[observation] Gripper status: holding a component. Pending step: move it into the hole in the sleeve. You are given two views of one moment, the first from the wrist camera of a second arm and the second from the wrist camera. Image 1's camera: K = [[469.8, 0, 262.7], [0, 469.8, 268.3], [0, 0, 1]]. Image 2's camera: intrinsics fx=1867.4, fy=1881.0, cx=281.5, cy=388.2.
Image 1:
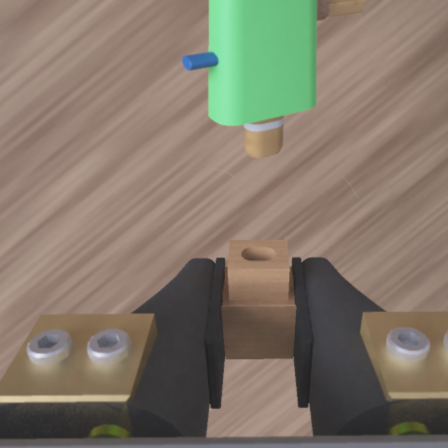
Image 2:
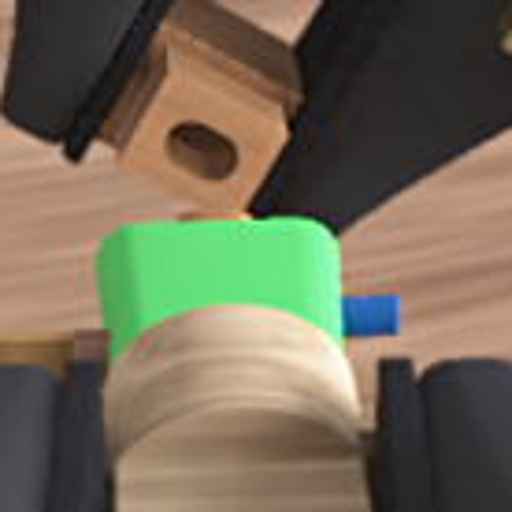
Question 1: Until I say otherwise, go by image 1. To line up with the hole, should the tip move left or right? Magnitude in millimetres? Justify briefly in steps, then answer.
Tip at (263, 151), hole at (258, 253)
Gap along the axis ≈ 22.0 mm
Pushed straight in, it lands at (263, 259)
Its miss has a component of 5.0 px right
Scale that way ≈ 5.22 px/mm
Offset = 5.0 / 5.22 = 1.0 mm
Answer: 1.0 mm left

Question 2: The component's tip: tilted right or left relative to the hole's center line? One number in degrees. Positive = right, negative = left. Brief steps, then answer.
Tip at (263, 151)
20 mm back along its center line: (264, 11)
If it were straight, that would be at (264, 11)
The difference has a component of 0.0 px left
At about 7.5 px/mm, that's 0.0 / 7.5 = 0.0 mm
Its tail end leans asin(0.0 / 20) = 0° that way
Answer: 0

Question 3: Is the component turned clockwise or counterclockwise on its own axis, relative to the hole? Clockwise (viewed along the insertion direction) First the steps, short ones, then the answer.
Across its tip, its midline runs from (248, 155) to (278, 147)
Matched to the hole, that would run from (246, 151) to (280, 151)
So it's rolled about 30° counterclockwise
Answer: counterclockwise

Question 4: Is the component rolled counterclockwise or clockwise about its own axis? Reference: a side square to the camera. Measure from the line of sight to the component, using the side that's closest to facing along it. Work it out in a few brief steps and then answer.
Across its tip, its midline runs from (248, 155) to (278, 147)
Square to the camera, that would run from (246, 151) to (280, 151)
So it's rolled about 31° counterclockwise
Answer: counterclockwise

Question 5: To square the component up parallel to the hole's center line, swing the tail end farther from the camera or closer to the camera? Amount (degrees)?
0 deg

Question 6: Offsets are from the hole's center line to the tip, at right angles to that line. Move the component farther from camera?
Yes

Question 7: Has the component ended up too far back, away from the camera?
No
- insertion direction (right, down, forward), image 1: [0.00, 0.78, 0.63]
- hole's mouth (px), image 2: (201, 151)
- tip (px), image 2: (213, 231)
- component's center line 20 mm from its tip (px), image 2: (224, 355)
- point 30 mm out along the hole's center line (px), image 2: (215, 304)
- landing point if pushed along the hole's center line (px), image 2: (203, 127)

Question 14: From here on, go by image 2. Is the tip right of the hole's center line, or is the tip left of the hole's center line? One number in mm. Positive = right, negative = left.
+0.3
